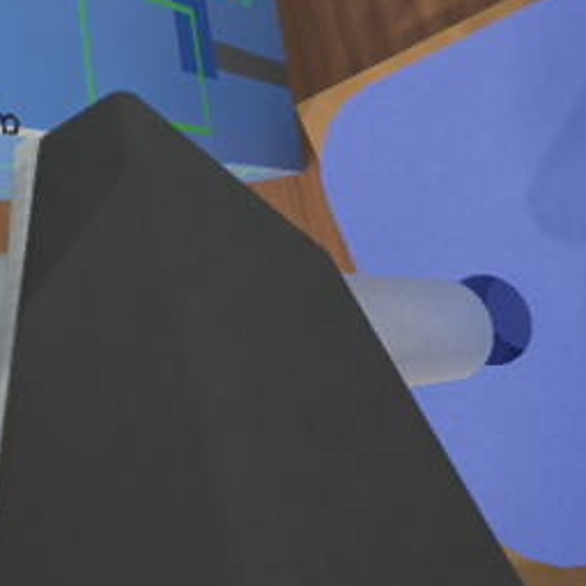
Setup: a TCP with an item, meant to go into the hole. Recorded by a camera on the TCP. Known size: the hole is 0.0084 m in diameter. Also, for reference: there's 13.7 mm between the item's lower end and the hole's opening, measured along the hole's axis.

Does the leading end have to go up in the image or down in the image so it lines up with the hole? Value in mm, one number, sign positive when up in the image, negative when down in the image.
-0.1

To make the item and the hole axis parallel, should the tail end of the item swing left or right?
Right

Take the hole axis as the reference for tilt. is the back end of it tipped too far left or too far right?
left
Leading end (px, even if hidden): (448, 328)
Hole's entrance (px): (486, 319)
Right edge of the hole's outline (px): (532, 321)
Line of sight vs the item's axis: 19 deg
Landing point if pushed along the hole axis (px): (486, 318)
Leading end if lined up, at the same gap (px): (448, 329)
